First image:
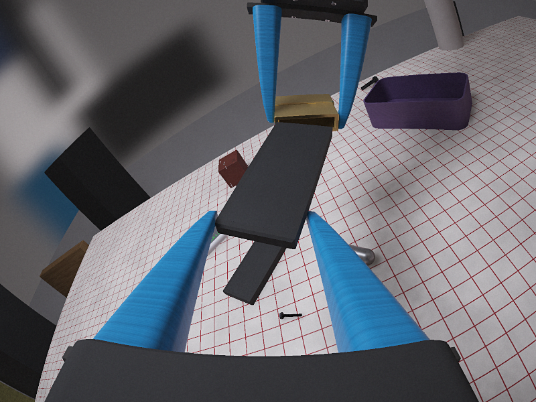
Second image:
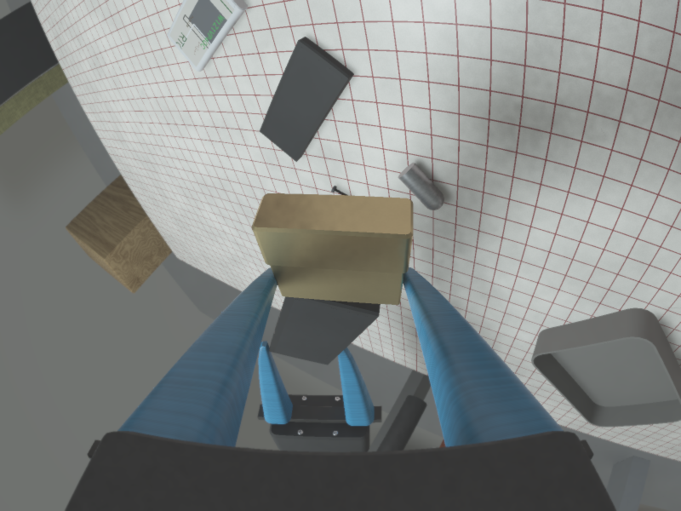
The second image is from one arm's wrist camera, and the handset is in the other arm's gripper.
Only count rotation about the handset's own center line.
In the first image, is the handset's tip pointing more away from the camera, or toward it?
away

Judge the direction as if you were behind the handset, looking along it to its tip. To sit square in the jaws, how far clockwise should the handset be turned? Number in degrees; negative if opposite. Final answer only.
8

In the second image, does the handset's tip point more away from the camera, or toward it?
toward

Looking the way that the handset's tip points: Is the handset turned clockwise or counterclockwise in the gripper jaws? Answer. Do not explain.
counterclockwise
